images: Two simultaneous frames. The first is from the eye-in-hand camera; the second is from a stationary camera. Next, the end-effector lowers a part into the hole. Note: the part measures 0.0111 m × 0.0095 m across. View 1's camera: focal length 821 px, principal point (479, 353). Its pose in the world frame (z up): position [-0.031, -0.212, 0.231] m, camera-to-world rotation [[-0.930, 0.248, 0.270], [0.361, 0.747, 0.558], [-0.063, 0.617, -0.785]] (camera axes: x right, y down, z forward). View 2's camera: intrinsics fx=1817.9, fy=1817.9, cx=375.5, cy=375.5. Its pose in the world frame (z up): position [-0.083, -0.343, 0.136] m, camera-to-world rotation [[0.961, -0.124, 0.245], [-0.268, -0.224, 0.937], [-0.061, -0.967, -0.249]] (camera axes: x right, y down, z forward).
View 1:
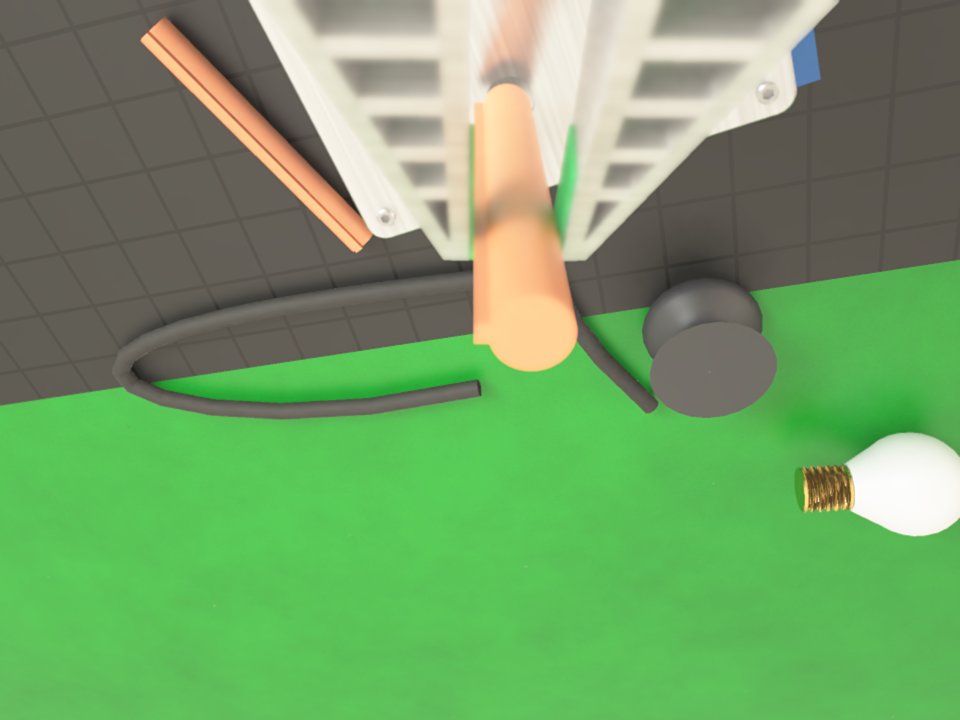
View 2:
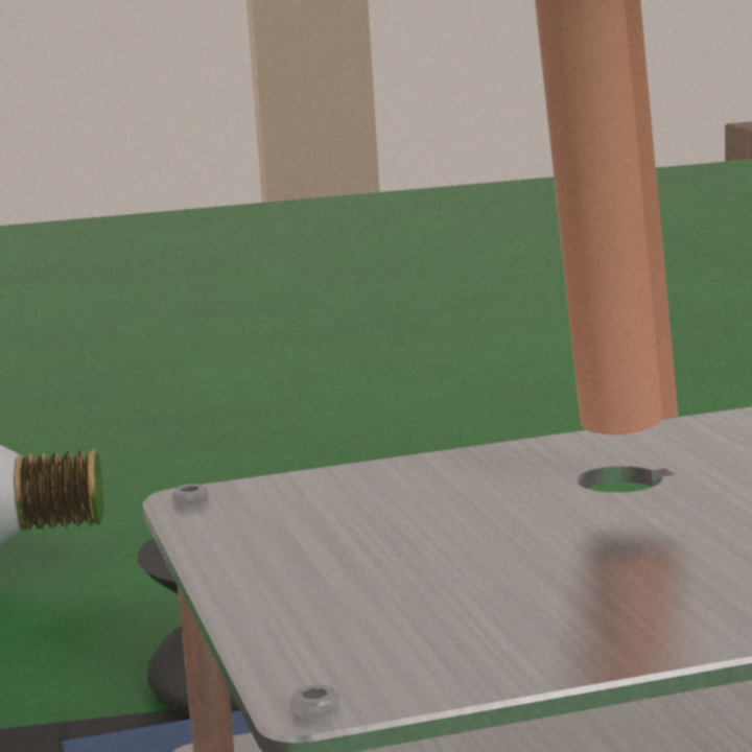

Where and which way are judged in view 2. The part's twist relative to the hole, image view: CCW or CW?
CW

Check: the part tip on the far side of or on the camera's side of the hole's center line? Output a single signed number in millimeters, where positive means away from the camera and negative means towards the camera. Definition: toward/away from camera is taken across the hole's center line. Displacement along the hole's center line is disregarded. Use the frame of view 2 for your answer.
-1.4

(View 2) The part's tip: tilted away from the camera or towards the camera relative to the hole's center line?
away

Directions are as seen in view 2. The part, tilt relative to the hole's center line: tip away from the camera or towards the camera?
away

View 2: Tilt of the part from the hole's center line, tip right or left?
right

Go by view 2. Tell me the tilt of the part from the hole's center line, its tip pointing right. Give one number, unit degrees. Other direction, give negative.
4

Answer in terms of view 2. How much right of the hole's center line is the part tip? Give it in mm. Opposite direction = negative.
0.5

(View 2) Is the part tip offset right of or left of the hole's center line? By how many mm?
0.5 mm right
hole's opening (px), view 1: (510, 101)
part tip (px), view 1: (506, 109)
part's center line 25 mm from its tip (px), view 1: (511, 152)
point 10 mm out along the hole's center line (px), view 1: (508, 120)
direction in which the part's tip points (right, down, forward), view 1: [-0.01, -0.54, 0.84]
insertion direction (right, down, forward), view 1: [0.06, -0.62, 0.78]
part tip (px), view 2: (622, 418)
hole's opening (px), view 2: (619, 479)
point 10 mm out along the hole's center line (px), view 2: (616, 396)
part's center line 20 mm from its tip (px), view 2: (605, 252)
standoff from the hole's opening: 7.7 mm
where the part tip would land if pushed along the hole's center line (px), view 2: (624, 482)
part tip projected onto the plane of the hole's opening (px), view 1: (508, 94)

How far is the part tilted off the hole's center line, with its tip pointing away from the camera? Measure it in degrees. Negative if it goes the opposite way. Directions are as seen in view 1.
6

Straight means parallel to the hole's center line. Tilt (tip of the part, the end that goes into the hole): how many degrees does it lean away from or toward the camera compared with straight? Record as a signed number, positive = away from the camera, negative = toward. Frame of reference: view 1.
6°

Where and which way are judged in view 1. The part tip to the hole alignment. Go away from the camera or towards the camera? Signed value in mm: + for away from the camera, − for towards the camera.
1.4

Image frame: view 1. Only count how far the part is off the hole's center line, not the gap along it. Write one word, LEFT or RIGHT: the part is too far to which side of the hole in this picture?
LEFT

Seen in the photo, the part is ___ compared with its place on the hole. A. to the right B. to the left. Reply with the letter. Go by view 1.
B
